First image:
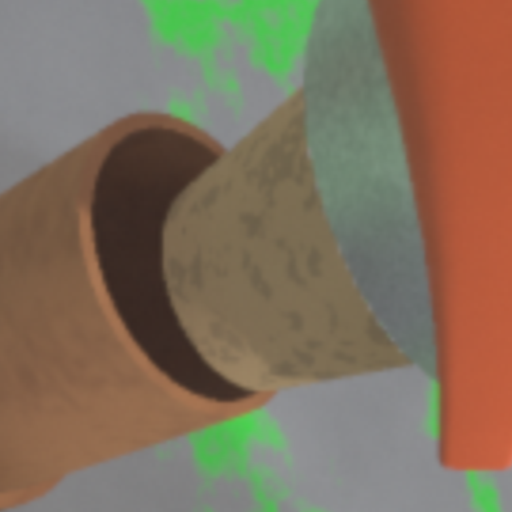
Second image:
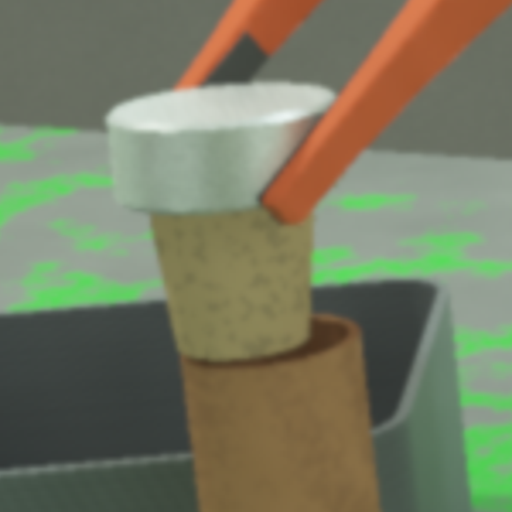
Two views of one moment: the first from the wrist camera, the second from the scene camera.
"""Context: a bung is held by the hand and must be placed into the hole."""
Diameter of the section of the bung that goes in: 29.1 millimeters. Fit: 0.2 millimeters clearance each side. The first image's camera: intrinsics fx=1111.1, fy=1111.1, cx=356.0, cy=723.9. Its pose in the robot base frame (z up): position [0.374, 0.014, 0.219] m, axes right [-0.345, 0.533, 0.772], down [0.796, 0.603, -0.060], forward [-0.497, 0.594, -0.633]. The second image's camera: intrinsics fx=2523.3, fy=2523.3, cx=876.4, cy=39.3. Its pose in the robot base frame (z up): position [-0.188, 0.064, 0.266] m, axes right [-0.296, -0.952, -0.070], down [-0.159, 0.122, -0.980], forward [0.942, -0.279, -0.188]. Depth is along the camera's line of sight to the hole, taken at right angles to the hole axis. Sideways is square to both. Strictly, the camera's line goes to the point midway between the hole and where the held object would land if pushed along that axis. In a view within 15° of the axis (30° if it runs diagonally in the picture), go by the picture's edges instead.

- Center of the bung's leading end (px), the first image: (244, 287)
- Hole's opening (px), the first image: (200, 268)
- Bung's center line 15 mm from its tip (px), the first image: (341, 240)
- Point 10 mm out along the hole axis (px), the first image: (265, 237)
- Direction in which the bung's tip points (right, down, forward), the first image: [-0.75, 0.06, 0.66]
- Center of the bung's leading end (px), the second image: (243, 341)
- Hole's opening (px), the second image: (270, 341)
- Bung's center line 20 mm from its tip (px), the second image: (234, 235)
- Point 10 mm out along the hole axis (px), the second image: (264, 290)
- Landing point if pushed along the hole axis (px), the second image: (244, 349)
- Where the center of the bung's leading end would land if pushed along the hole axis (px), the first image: (234, 291)
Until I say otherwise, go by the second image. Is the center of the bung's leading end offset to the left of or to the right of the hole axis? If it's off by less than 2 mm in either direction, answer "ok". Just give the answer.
Left
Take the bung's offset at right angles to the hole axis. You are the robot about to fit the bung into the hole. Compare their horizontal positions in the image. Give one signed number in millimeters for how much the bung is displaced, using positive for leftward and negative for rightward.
+5 mm
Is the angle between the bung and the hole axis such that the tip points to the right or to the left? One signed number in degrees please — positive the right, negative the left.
-2
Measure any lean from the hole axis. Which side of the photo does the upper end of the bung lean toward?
The right.
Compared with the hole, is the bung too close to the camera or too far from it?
Too close
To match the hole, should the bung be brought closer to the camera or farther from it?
Farther
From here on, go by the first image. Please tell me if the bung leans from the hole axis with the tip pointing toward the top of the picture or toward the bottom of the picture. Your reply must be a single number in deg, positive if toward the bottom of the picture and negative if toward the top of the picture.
1
